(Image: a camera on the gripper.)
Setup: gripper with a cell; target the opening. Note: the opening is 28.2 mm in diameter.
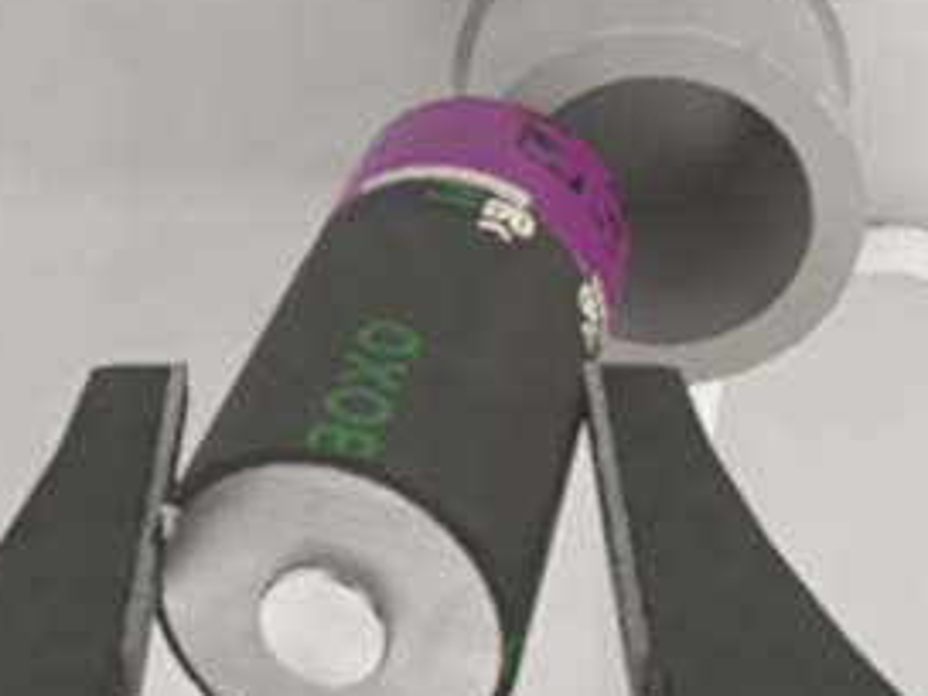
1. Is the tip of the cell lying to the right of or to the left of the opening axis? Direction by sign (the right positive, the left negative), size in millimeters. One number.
-16

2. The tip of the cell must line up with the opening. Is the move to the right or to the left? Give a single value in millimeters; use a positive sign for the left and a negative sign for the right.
-16

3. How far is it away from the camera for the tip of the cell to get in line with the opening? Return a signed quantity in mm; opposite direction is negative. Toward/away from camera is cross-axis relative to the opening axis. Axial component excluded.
0

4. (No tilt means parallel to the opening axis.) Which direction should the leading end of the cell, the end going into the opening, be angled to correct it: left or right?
left

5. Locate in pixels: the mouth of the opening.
(658, 214)

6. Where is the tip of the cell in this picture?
(486, 222)

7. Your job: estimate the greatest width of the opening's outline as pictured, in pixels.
308

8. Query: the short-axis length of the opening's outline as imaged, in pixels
268

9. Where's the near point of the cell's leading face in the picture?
(487, 94)

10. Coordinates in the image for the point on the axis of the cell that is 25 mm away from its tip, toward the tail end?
(420, 387)

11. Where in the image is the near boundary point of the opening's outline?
(662, 76)

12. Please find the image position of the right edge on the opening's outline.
(813, 221)

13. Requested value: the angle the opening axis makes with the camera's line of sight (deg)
31

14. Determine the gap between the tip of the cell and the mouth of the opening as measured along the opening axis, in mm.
2

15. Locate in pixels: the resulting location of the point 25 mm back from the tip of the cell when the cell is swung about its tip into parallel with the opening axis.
(469, 393)

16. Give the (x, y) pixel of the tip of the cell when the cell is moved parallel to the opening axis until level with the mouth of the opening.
(488, 210)
